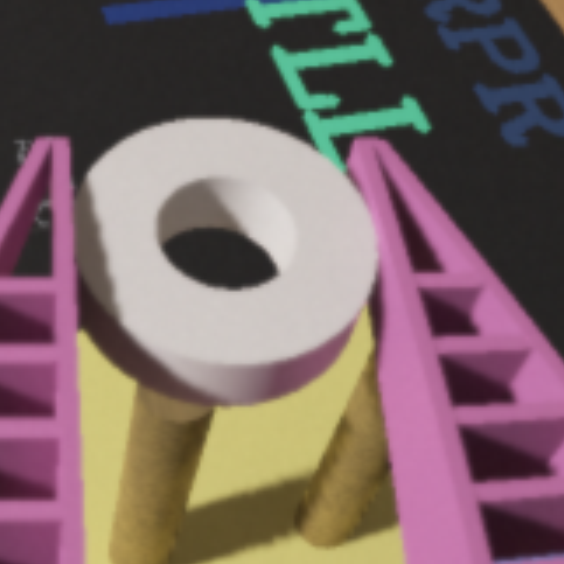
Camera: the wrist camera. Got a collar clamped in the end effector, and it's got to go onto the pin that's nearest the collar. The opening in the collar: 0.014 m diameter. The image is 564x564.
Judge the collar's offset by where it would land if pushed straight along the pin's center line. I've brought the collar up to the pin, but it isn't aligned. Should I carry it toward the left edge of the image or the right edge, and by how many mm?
The left edge, 1 mm
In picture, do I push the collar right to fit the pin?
No
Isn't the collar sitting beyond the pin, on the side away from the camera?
No
